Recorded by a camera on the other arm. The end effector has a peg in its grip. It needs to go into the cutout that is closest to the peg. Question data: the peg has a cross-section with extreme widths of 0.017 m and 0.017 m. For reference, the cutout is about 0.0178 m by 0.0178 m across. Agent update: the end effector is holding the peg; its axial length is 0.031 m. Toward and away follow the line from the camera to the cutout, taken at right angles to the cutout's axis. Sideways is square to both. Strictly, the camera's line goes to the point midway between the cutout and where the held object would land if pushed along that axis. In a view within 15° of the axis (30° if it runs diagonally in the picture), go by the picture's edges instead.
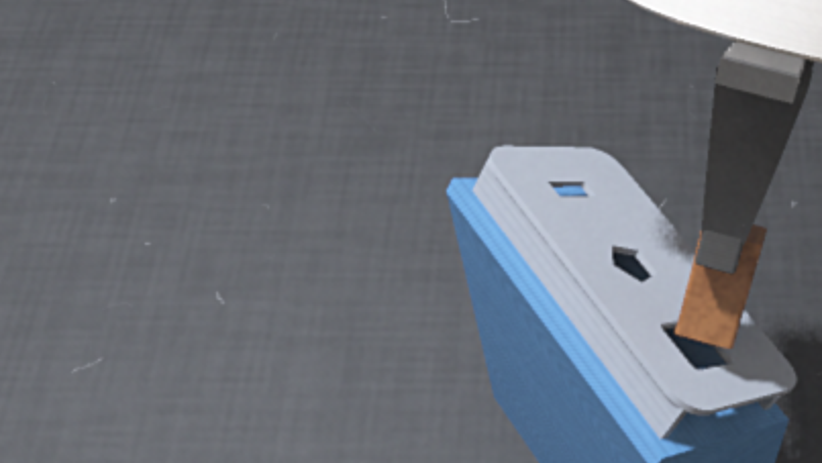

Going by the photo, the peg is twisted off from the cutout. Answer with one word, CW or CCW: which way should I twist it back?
CW
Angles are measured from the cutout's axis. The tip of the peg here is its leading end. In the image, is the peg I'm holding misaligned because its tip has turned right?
Yes
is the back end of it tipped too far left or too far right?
left
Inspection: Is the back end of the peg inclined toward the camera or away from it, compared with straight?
The back end is inclined 7° away from the camera.
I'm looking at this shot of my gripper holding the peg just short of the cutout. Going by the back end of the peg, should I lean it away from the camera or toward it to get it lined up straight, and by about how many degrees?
Toward the camera, 7°
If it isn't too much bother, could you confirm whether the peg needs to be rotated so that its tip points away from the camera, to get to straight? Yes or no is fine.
Yes
